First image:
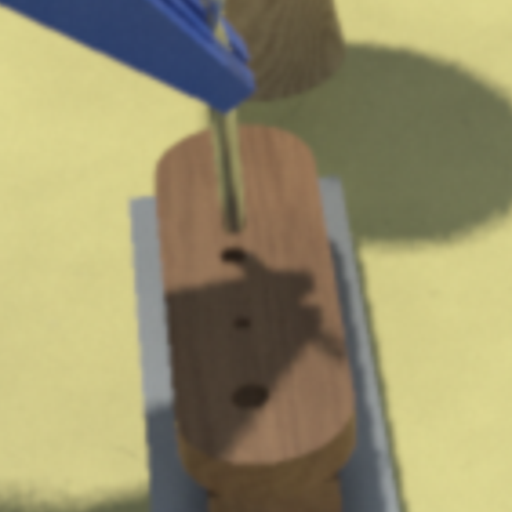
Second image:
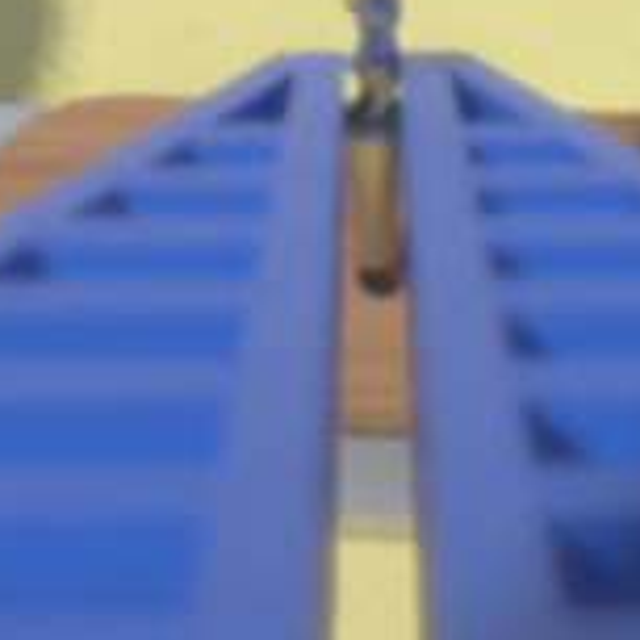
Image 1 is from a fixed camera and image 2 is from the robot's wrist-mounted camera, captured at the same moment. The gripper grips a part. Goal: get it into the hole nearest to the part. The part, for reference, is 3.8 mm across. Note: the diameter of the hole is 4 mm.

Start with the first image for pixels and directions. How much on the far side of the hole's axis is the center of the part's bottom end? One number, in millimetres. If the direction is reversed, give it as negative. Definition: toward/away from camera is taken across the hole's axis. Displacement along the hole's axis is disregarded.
+0.7
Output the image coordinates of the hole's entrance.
(233, 254)
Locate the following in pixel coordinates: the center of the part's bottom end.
(234, 228)
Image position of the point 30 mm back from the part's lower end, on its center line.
(218, 65)
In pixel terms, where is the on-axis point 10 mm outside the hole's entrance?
(228, 202)
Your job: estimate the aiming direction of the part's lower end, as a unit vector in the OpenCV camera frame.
[-0.04, 0.82, 0.57]
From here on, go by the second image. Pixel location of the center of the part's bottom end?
(373, 247)
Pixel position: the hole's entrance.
(382, 271)
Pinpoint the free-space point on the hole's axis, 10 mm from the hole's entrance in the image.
(382, 232)
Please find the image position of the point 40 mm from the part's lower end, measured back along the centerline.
(371, 48)
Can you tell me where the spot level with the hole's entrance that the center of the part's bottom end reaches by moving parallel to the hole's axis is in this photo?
(373, 265)
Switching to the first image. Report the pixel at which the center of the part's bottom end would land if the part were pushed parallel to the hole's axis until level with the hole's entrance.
(236, 251)
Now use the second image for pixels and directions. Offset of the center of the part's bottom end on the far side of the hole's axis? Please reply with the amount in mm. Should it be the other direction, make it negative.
+0.5
